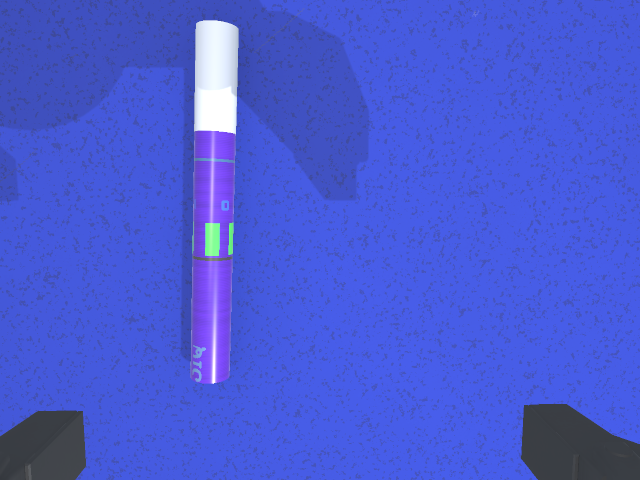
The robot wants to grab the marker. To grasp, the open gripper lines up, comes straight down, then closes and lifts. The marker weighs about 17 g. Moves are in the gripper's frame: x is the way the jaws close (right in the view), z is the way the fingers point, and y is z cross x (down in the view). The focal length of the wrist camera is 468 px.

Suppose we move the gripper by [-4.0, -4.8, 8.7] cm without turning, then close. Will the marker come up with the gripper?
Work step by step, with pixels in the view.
Open fingertips: [79, 213] and [336, 213]
Their height above the table: 0.4 cm
Way in: clear.
The fingers overlap it by 1.2 cm from their tips.
Width at the pads: 1.5 cm
Once gripped, the pads press on it head-on.
Weight: about 17 g
Center of mass: [213, 208], 0.2 cm horizontally from the middle of where it's gripped
The pads can hold that.
Answer: Yes.
